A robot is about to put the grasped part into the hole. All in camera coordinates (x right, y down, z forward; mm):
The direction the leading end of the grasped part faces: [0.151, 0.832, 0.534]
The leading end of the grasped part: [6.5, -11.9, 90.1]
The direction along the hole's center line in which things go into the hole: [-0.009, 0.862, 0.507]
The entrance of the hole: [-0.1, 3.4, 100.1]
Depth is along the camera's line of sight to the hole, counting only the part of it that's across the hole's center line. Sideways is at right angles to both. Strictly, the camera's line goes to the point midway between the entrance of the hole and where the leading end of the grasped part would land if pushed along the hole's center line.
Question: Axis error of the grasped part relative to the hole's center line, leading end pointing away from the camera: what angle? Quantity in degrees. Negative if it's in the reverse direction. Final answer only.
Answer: 3
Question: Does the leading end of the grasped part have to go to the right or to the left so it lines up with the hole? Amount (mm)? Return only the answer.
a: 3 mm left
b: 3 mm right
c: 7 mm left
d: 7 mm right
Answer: c
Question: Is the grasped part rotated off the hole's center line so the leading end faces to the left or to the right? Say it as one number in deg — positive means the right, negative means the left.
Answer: 9
